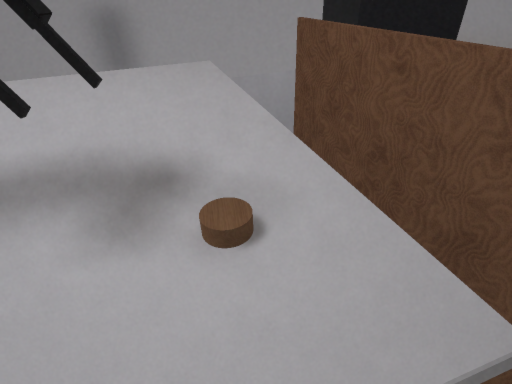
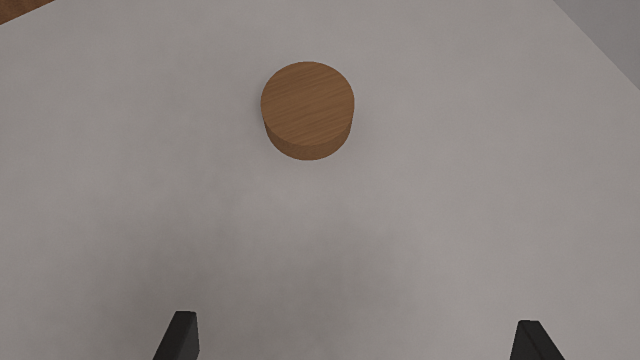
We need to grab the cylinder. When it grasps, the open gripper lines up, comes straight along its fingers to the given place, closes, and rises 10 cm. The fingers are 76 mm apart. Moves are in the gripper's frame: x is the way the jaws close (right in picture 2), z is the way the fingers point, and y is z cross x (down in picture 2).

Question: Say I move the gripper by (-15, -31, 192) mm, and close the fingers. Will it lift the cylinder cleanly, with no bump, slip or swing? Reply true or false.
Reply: true
